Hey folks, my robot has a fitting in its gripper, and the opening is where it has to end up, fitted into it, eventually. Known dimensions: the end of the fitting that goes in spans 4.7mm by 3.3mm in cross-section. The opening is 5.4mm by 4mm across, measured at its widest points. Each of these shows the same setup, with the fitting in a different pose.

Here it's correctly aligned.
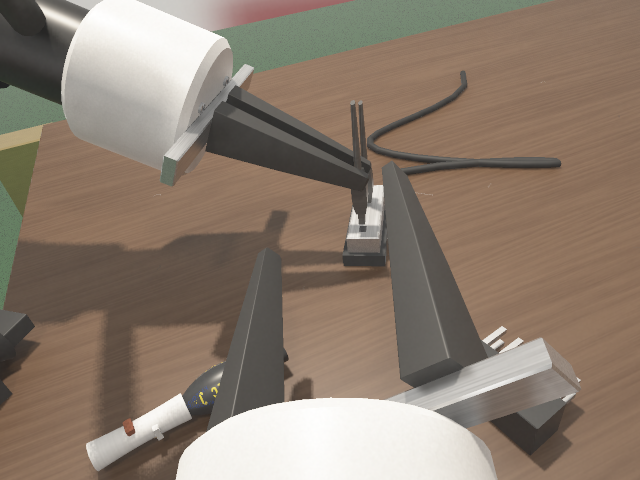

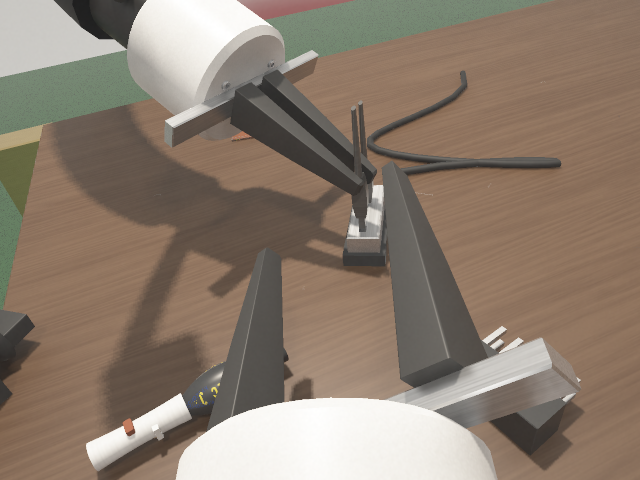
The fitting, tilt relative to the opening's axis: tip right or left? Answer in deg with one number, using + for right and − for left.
0
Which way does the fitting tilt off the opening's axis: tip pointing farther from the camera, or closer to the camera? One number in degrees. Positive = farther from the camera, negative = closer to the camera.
0
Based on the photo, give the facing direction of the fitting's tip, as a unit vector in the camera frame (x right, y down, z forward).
[0.12, 0.79, 0.60]

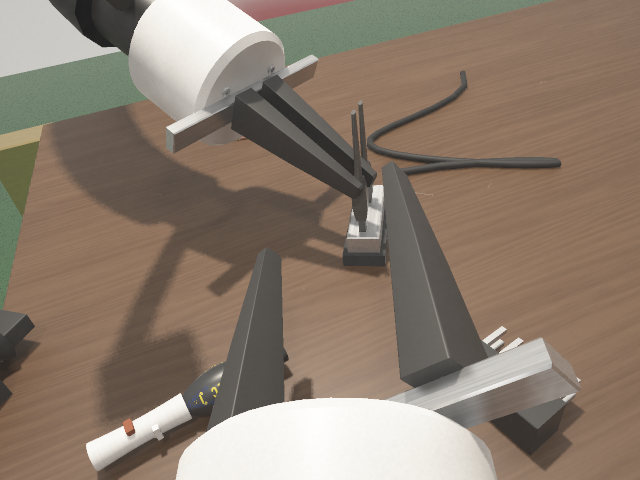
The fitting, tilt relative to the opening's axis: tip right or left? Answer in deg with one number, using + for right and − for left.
0
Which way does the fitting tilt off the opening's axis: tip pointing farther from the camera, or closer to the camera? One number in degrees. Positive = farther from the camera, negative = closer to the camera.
0
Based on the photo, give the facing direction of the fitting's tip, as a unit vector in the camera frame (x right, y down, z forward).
[0.12, 0.79, 0.60]

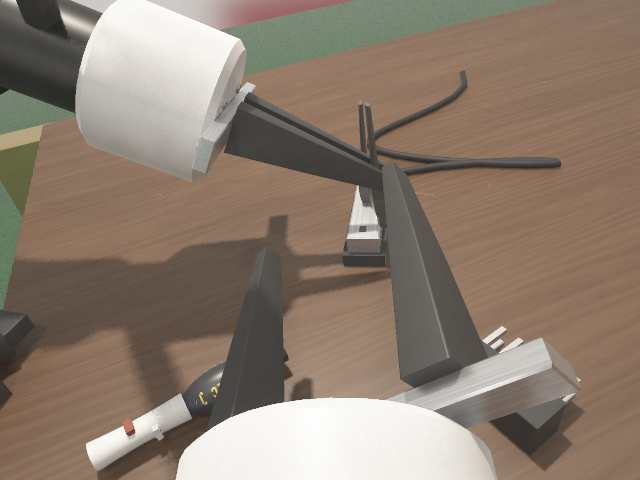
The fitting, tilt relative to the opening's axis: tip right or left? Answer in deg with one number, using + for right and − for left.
3
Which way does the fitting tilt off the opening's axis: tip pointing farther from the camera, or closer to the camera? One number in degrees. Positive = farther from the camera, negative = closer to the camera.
-2
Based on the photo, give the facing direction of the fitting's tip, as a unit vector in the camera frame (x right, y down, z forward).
[0.17, 0.81, 0.57]

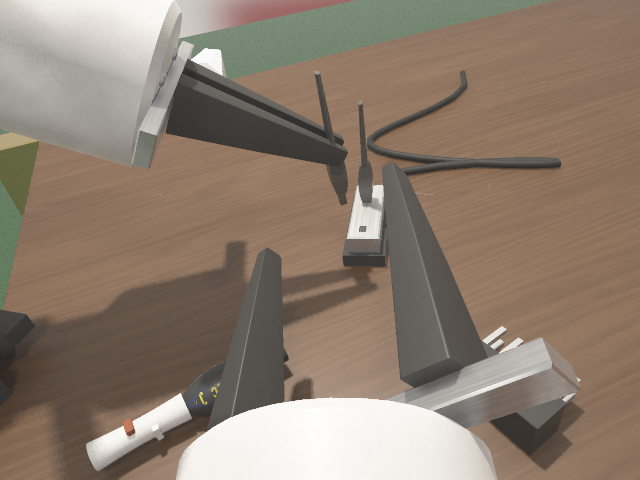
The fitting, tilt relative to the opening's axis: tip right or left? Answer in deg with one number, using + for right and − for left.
4
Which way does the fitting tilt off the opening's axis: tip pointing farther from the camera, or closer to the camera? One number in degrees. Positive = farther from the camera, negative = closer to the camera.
0
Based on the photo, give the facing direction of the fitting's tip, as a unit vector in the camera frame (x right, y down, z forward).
[0.19, 0.78, 0.59]

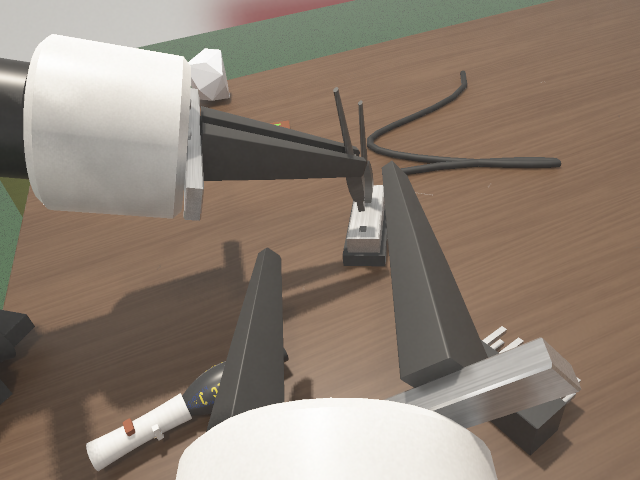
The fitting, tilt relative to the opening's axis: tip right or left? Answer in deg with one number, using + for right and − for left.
6
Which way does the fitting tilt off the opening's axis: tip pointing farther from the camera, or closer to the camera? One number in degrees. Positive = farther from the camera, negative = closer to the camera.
2
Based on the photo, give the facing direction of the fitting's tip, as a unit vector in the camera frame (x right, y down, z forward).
[0.23, 0.76, 0.61]

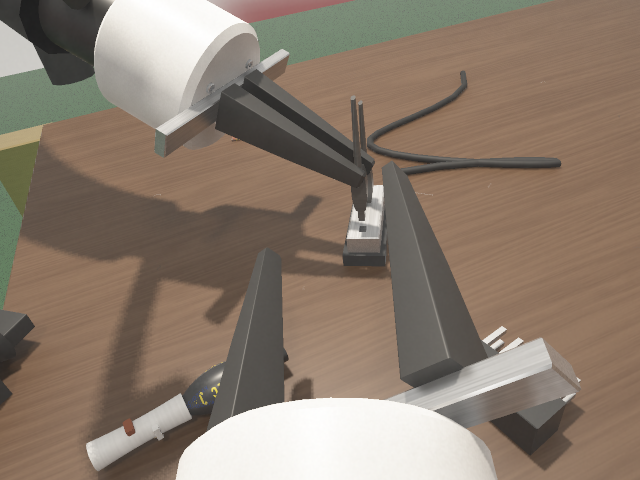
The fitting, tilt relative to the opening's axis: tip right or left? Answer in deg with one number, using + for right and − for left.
0
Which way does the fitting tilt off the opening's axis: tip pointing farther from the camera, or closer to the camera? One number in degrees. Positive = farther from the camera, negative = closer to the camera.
0
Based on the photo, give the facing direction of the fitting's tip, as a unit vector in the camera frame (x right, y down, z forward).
[0.11, 0.79, 0.60]

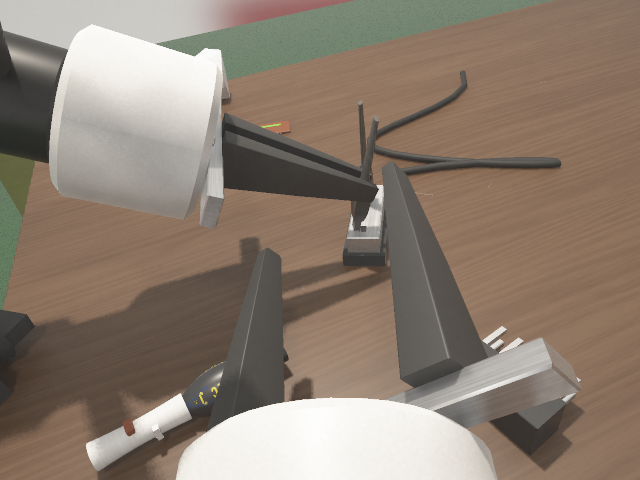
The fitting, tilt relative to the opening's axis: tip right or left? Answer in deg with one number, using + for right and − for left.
-12
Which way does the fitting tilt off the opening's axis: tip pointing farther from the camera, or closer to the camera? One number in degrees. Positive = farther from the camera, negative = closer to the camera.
7
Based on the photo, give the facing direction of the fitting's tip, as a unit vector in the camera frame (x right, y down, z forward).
[-0.08, 0.72, 0.69]
